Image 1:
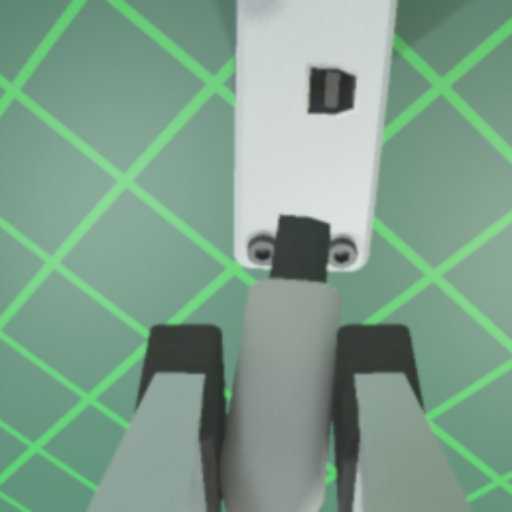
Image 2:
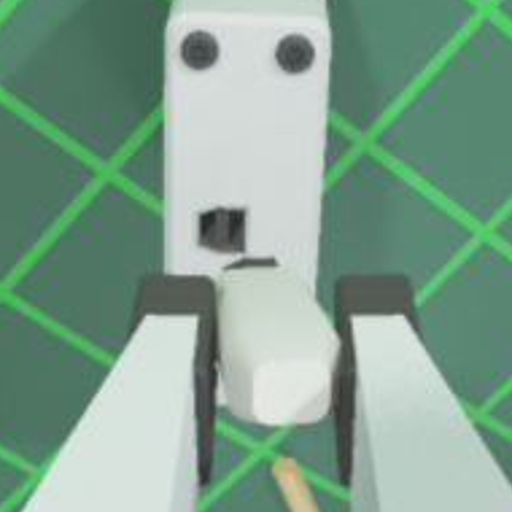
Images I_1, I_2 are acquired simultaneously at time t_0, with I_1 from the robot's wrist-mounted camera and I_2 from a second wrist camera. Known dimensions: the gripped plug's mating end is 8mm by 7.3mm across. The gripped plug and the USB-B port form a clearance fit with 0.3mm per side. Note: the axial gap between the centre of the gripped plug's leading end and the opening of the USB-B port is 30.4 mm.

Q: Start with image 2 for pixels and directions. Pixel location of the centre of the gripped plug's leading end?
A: [248, 284]
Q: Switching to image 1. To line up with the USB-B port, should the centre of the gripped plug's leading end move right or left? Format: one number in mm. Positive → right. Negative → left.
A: 6.1
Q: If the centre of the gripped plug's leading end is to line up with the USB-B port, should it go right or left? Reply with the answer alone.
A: right
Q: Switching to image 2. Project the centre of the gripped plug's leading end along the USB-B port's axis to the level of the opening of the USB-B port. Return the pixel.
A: [252, 184]
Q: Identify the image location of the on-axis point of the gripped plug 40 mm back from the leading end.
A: [285, 378]
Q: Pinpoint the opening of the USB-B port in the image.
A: [221, 230]
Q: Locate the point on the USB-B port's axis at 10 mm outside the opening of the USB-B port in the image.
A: [218, 261]
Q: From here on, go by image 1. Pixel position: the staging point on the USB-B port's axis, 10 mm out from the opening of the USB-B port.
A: [335, 116]
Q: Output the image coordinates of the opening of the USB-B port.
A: [332, 91]
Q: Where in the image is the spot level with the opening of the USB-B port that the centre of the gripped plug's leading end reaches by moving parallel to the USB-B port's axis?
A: [300, 137]
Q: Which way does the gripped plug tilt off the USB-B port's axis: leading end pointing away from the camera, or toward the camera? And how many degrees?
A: toward, 17°
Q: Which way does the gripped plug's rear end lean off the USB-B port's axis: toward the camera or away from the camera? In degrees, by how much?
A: away, 17°
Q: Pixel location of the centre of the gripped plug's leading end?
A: [305, 232]
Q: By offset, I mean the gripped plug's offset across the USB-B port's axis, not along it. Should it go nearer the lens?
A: Yes
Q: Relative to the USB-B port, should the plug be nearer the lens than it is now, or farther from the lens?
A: Nearer
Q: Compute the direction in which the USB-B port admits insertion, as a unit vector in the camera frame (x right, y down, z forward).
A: [0.00, -0.60, 0.80]
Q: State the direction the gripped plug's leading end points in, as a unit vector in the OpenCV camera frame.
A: [0.12, -0.81, 0.57]
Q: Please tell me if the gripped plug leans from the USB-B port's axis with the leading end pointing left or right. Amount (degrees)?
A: right, 9°
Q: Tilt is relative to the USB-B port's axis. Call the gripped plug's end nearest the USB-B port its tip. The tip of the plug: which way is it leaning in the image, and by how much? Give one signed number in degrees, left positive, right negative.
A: -9°
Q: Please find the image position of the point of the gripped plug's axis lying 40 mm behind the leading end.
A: [270, 498]
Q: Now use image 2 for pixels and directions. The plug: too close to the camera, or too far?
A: Too close
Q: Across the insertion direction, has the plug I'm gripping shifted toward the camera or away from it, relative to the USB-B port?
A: It has shifted toward the camera.
